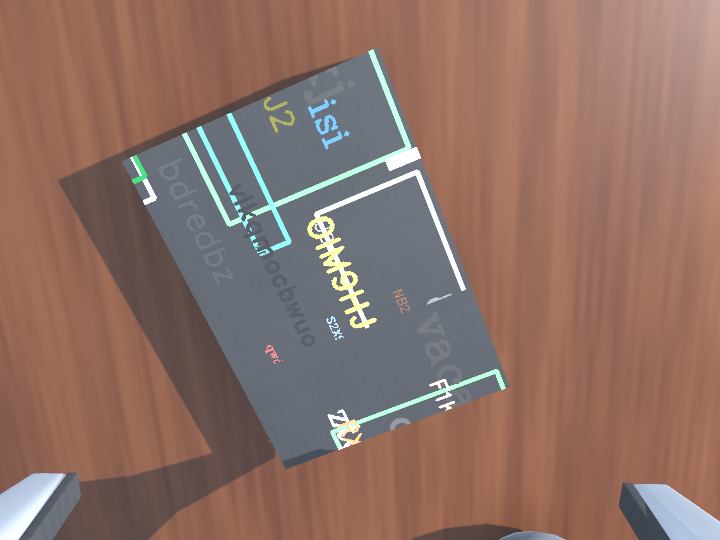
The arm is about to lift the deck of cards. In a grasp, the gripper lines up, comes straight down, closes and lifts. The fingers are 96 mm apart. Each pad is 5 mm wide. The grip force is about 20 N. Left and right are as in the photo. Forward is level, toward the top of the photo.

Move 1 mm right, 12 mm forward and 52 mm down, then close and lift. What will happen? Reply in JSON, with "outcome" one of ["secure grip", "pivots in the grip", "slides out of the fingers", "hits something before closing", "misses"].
{"outcome": "secure grip"}
